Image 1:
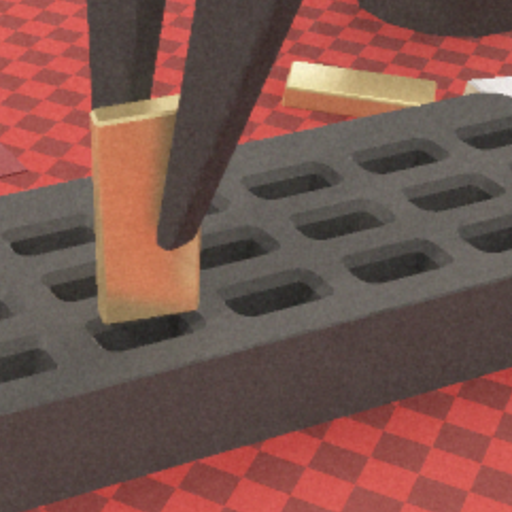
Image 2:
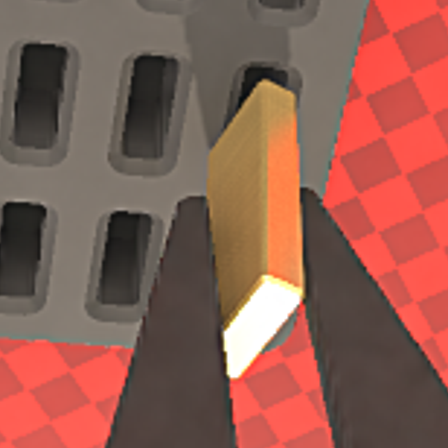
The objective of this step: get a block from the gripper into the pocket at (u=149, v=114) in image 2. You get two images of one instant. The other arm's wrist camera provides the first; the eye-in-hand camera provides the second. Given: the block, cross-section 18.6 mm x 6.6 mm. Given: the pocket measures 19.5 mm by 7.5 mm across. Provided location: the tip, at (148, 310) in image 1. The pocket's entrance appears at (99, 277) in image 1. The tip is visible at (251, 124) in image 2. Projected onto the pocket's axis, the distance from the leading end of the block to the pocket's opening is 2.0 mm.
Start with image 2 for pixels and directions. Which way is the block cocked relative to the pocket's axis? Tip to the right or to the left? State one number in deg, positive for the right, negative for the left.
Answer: 7
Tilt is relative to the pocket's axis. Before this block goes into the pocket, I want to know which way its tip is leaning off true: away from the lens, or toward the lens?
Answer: Toward the lens
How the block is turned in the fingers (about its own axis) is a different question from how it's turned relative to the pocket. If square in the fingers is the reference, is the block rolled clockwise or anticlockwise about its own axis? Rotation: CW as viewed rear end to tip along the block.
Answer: clockwise
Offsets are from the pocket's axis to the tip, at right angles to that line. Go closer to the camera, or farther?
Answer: Closer.
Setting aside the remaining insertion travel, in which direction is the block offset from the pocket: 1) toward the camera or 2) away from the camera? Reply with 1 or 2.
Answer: 2
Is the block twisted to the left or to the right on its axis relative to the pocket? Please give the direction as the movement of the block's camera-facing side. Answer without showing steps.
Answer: right
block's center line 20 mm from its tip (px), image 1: (147, 217)
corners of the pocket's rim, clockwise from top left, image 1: (47, 278), (131, 258), (150, 276), (65, 297)
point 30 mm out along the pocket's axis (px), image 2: (156, 235)
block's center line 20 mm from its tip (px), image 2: (250, 214)
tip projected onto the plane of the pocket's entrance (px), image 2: (249, 117)
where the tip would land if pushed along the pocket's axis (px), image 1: (146, 319)
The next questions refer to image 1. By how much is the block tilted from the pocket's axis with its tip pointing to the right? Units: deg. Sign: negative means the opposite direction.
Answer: 9
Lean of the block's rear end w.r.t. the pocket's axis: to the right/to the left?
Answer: left
